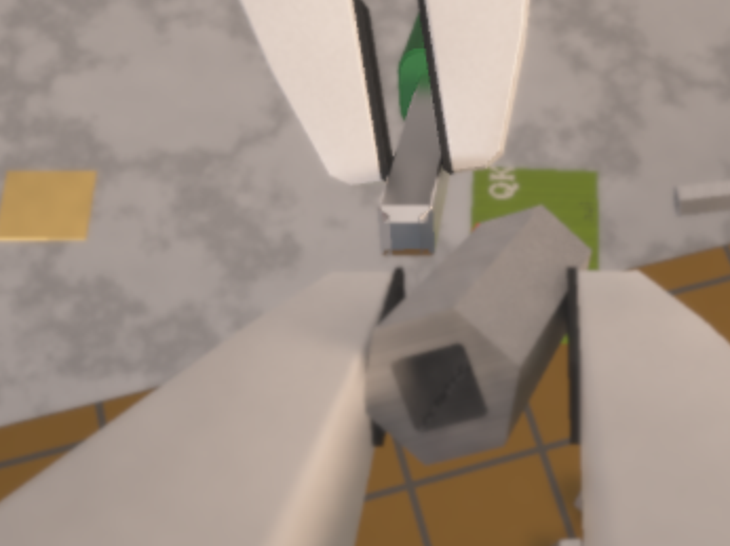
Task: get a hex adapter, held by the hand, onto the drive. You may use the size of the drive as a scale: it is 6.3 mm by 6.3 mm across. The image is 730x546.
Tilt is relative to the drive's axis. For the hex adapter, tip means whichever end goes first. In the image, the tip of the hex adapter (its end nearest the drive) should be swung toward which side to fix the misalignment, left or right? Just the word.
left
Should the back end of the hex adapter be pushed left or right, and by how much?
Right, 12°
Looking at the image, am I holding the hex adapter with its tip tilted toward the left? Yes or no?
No
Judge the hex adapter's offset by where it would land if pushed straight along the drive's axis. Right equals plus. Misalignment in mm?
14 mm
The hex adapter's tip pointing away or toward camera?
away
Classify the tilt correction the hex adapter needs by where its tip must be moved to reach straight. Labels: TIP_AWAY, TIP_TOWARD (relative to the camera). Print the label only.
TIP_TOWARD
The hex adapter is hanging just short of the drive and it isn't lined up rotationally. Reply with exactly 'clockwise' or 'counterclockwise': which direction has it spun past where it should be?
counterclockwise
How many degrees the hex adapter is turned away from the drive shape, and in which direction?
19° counterclockwise
